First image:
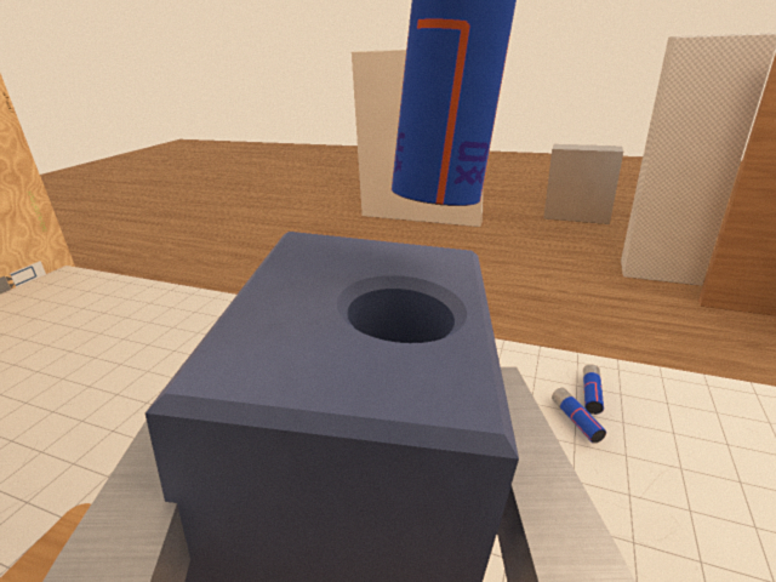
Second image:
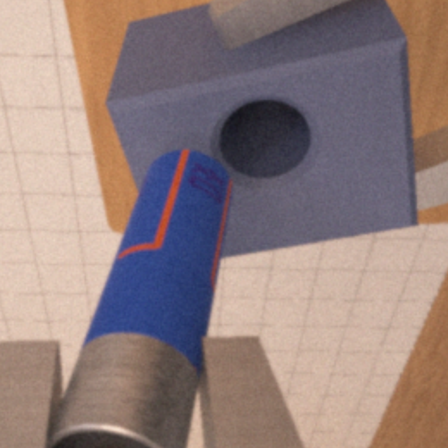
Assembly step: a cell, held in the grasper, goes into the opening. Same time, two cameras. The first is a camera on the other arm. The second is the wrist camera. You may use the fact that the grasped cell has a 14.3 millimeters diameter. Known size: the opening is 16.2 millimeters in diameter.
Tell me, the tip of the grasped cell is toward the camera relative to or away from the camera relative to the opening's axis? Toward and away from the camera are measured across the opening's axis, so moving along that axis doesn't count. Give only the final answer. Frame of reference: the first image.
away

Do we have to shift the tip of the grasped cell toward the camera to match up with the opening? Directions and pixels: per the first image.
yes
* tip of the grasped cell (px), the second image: (188, 186)
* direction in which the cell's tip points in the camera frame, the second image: [0.15, -0.61, 0.78]
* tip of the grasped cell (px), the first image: (435, 196)

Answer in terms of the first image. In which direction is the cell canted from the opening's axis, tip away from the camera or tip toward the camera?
toward

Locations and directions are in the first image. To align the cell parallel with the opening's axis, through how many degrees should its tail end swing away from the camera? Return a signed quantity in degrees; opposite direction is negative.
-7
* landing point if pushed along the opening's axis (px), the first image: (425, 271)
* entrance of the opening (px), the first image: (402, 305)
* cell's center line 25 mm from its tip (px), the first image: (460, 19)
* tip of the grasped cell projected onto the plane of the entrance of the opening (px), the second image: (191, 143)
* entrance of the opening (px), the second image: (265, 145)
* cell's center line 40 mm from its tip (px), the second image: (133, 390)
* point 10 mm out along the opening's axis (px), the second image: (268, 177)
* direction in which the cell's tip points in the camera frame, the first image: [-0.11, 0.93, 0.36]
